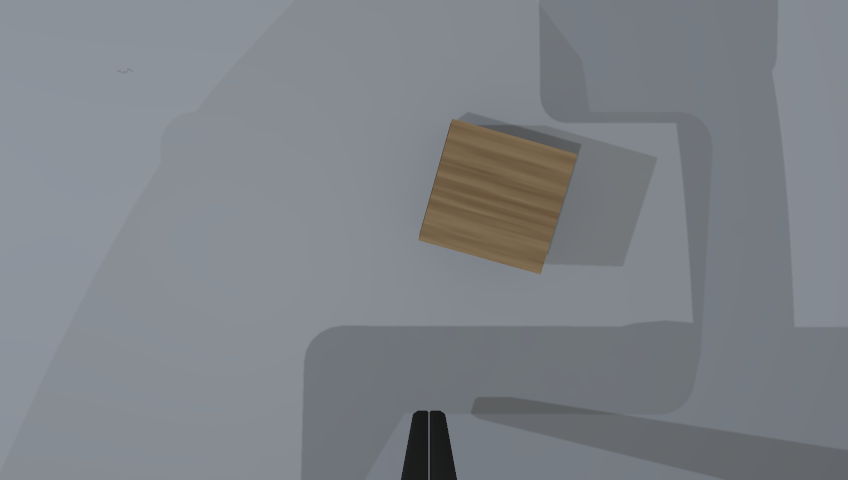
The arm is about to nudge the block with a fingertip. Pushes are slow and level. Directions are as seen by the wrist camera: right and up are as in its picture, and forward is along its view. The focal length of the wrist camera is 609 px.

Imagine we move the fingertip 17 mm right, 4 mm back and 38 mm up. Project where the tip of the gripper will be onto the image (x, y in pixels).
(522, 215)

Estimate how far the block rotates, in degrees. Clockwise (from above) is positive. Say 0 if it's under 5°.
-28

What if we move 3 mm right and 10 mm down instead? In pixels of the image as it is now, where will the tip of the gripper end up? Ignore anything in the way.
(443, 472)

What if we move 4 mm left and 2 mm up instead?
(406, 406)

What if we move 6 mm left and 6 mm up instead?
(399, 386)

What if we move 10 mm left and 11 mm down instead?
(374, 478)
